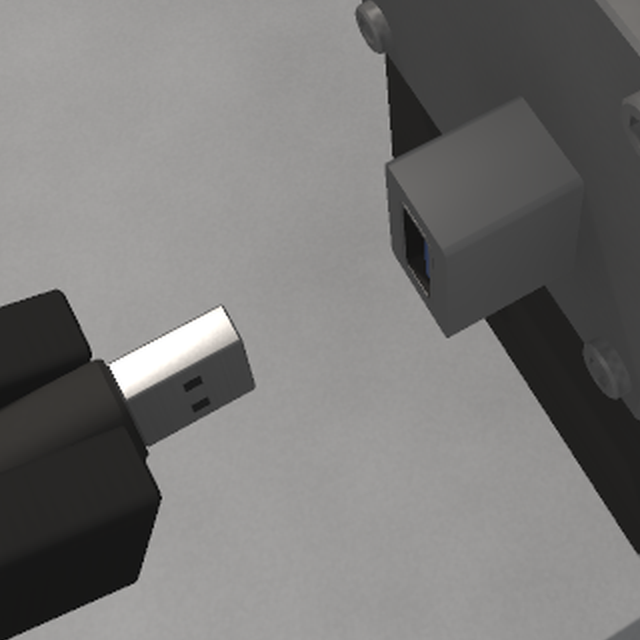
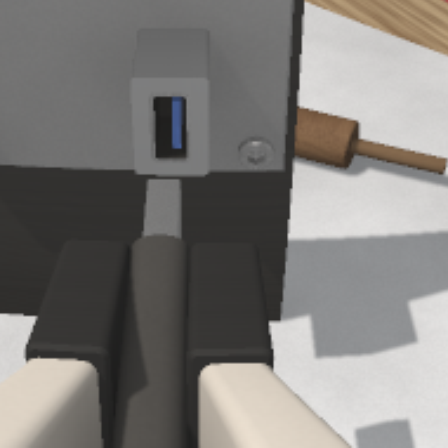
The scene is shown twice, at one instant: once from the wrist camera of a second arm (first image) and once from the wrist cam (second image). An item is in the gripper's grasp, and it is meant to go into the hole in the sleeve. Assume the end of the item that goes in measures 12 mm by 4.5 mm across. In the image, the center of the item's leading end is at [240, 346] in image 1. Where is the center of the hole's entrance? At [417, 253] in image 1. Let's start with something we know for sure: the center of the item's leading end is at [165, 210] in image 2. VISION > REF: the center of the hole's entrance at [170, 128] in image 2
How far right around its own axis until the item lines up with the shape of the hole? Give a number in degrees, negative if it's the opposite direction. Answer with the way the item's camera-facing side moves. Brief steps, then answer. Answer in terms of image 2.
Across its tip, its midline runs from [149, 210] to [181, 210]
Matched to the hole, that would run from [149, 210] to [181, 210]
So it's rolled about 0°
Answer: 0
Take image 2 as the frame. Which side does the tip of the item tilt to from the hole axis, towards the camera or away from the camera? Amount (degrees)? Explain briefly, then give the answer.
Tip at [165, 210]
30 mm back along its center line: [155, 380]
If it were straight, that would be at [154, 380]
The difference has a component of 0.0 px away from the camera
At about 4.93 px/mm, that's 0.0 / 4.93 = 0.0 mm
Its back end leans asin(0.0 / 30) = 0° that way
Answer: 0°
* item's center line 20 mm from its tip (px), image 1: [47, 449]
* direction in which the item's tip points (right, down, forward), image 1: [0.86, -0.42, 0.30]
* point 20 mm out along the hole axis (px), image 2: [165, 211]
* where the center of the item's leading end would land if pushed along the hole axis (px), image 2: [170, 127]
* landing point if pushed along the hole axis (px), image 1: [417, 252]
